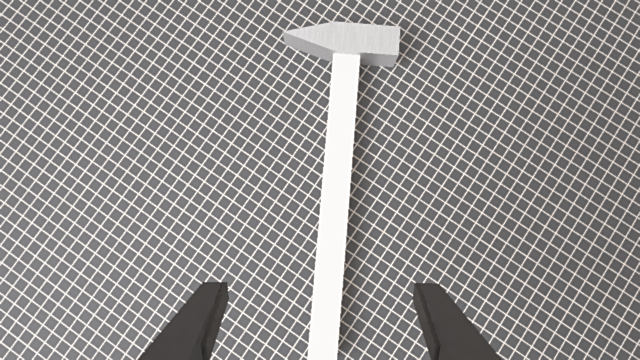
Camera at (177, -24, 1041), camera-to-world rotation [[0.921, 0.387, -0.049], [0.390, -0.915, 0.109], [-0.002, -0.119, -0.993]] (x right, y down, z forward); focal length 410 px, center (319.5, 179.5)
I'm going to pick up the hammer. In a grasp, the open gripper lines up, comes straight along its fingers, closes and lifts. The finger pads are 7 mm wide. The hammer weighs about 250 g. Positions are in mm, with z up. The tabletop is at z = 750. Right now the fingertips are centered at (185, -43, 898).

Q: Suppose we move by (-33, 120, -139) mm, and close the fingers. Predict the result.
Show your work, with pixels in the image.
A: Open fingertips: (299, 84) and (387, 84)
Their height above the table: 9 mm
Way in: clear.
The fingers overlap it by 10 mm from their tips.
Width at the pads: 19 mm
Once gripped, the pads press on it about 5° from head-on.
Weight: about 250 g
Center of mass: (348, 66)
The pads can hold that.
Answer: It's held firmly, and lifts cleanly.

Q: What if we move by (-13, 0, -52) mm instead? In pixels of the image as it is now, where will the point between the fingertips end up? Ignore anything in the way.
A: (294, 262)
